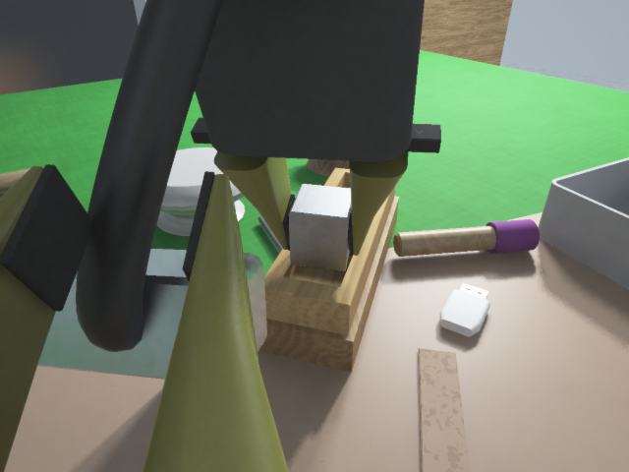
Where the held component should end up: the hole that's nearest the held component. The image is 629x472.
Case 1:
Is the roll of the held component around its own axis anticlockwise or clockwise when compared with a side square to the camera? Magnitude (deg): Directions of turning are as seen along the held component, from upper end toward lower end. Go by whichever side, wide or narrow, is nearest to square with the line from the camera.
9.1° clockwise
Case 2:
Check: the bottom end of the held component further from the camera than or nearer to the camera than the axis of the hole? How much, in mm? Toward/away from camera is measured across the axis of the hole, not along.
5 mm further
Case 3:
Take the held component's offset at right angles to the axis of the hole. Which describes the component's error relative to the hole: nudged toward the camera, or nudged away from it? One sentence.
It's nudged away from the camera.
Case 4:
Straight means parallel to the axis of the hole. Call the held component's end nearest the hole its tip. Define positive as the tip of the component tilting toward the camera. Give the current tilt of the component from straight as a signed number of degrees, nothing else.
-4.0
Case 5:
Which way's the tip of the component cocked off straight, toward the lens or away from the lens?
Away
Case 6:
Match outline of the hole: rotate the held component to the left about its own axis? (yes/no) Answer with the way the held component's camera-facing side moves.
yes
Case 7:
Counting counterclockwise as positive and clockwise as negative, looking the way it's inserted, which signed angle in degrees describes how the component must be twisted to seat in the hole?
-6.3°
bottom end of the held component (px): (322, 252)
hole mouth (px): (319, 264)
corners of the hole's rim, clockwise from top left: (301, 245), (353, 254), (340, 287), (282, 276)
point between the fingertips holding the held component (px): (323, 238)
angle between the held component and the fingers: 13.5°
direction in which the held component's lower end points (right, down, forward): [-0.01, 0.81, 0.59]
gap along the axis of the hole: 4 mm
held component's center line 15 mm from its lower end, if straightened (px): (322, 225)
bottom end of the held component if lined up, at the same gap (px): (319, 257)
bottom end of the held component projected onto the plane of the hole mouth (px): (322, 259)
